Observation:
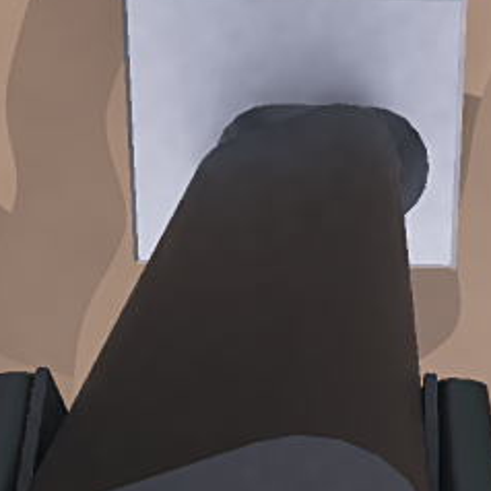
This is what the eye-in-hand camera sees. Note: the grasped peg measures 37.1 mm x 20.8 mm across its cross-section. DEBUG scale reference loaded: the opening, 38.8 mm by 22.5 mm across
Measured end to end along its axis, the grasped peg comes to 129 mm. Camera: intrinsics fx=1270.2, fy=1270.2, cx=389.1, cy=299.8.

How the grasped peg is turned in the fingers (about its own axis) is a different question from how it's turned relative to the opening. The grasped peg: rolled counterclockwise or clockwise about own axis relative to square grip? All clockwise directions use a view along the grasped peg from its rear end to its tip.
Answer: counterclockwise
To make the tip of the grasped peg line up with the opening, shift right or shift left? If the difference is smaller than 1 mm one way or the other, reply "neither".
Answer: right
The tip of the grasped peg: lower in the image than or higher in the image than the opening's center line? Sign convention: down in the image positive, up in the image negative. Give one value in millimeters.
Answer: +0.1
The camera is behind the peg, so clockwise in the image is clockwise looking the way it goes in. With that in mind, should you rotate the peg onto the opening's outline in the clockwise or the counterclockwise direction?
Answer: Rotate it in the clockwise direction.
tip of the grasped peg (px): [295, 178]
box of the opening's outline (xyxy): [214, 104, 427, 227]
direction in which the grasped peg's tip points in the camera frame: [-0.02, -0.34, 0.94]
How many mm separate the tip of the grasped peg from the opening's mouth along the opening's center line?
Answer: Can't tell exactly from nearly end-on: probably 0 to 12 mm. A look from the side would settle it.
